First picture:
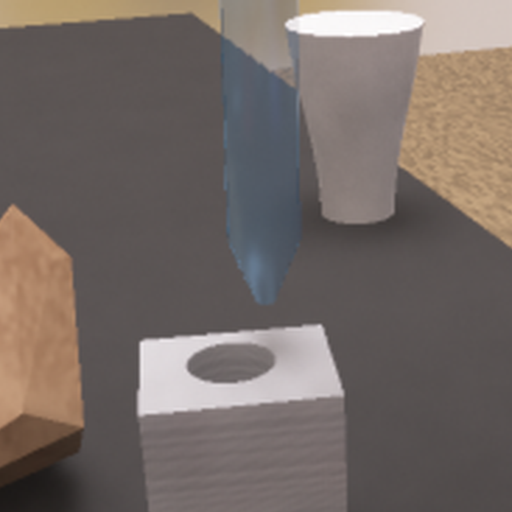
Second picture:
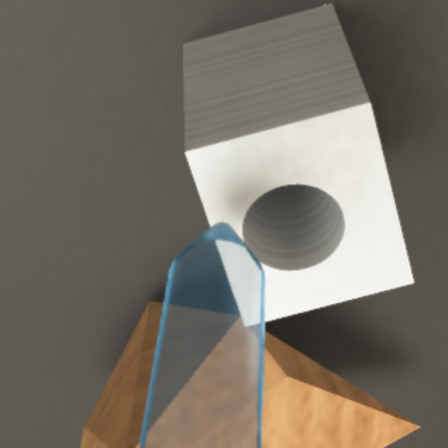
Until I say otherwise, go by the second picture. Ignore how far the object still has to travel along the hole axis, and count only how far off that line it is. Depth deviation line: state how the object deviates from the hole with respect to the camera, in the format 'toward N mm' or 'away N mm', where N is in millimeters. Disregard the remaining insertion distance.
toward 7.7 mm
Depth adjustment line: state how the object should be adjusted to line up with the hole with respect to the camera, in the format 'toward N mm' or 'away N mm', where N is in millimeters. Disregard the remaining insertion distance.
away 7.7 mm
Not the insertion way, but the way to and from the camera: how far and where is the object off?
7.7 mm too close to the camera
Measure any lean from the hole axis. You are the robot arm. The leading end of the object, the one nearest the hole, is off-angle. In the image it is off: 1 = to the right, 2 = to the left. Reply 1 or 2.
1
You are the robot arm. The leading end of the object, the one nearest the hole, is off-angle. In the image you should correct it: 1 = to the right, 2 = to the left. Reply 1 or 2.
2
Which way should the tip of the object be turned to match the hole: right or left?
Left
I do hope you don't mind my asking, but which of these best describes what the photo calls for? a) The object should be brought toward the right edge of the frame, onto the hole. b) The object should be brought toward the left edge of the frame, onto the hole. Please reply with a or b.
a
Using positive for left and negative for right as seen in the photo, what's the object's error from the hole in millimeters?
+14.1 mm
